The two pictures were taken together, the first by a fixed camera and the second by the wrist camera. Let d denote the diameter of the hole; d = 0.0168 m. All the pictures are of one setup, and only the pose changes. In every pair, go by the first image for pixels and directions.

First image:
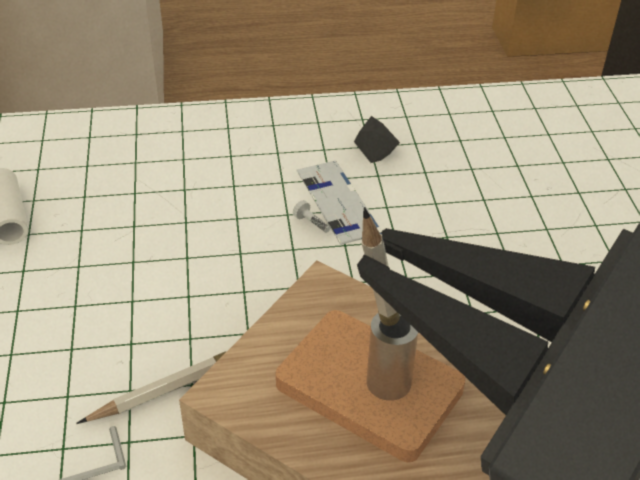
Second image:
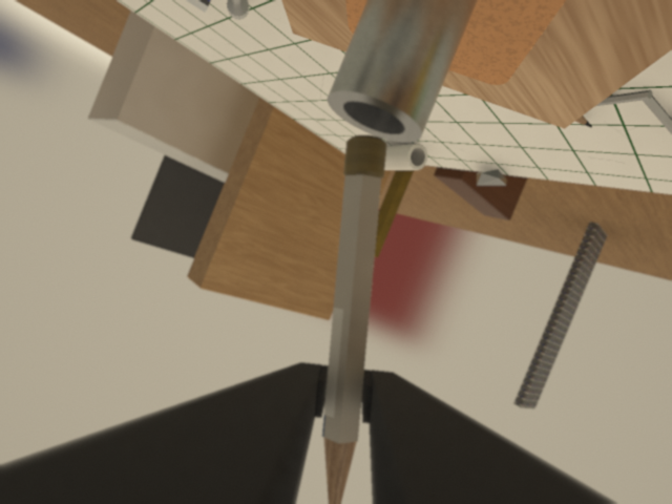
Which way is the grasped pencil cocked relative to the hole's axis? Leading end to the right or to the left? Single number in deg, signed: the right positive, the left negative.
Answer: 9
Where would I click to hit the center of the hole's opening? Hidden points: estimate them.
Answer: (394, 326)

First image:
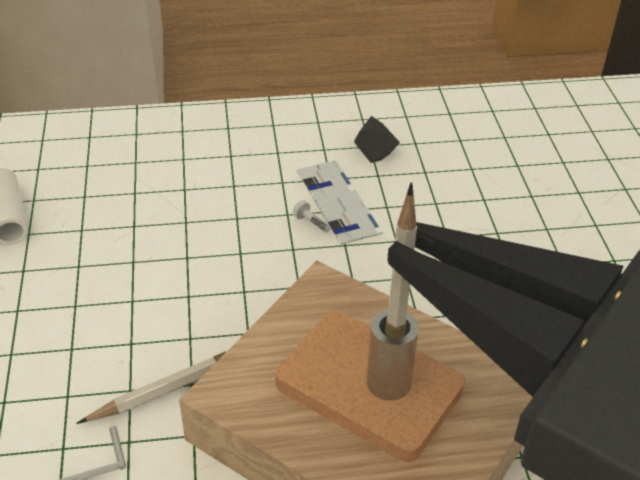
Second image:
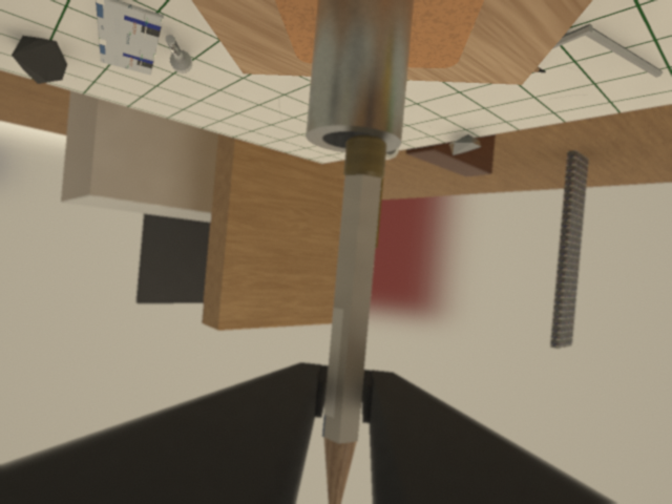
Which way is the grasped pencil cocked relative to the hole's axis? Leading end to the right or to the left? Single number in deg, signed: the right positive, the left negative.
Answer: 0
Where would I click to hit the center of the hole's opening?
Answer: (394, 326)

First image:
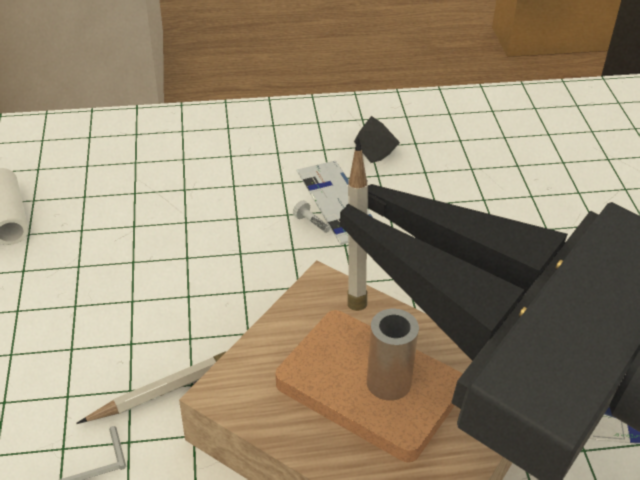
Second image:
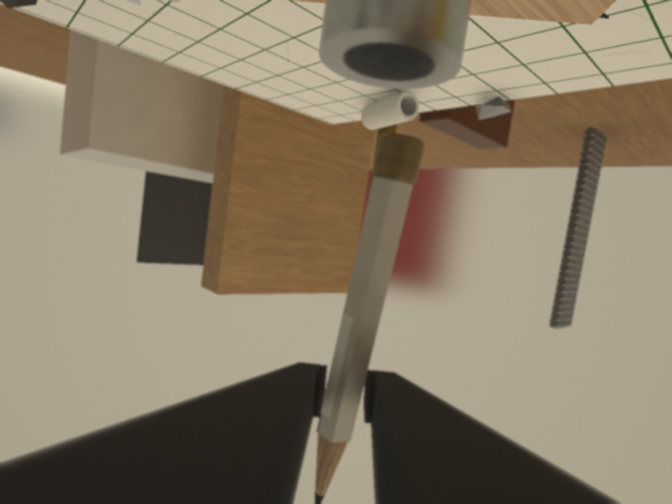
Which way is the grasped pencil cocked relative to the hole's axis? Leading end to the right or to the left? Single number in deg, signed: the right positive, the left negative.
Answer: 3
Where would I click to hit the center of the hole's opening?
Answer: (394, 326)

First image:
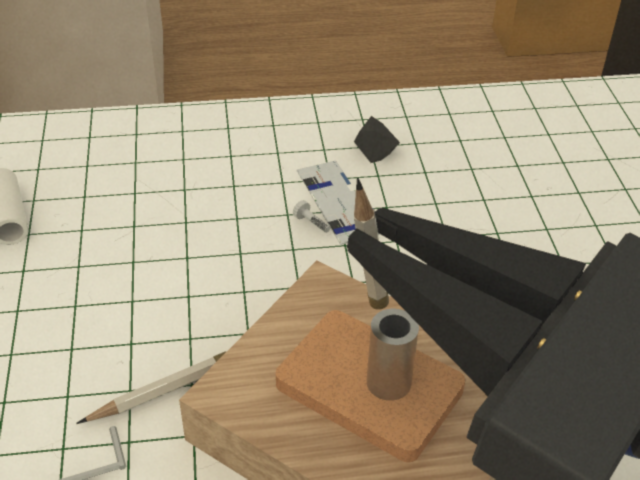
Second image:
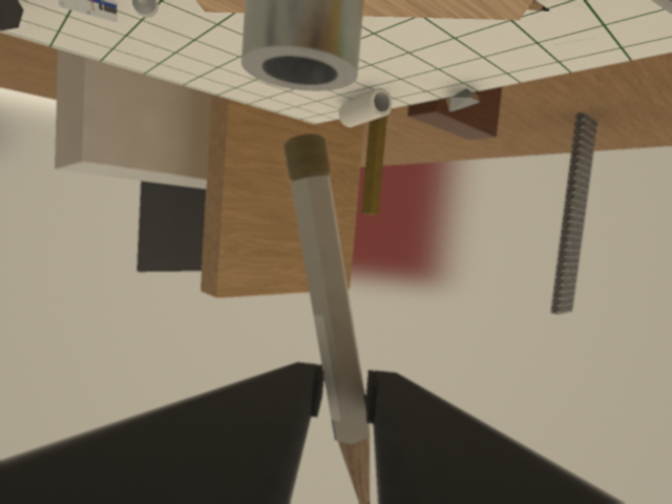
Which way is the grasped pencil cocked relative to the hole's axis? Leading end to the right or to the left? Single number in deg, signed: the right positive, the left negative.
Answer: 8
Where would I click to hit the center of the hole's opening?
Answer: (394, 326)

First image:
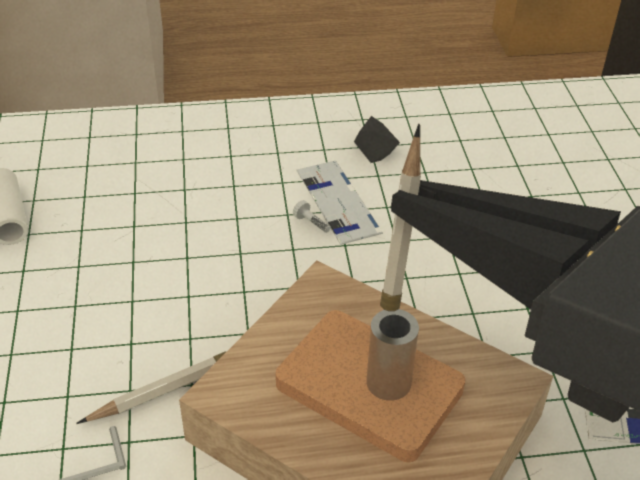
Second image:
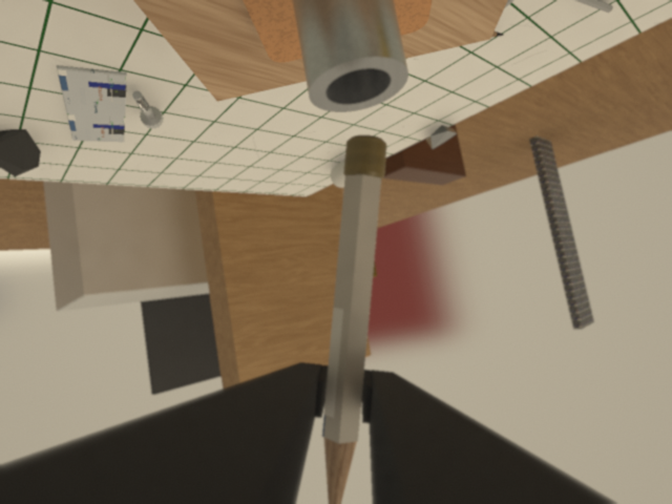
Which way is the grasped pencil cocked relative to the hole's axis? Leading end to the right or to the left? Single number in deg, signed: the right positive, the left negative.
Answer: -3
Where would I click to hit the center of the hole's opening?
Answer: (394, 326)
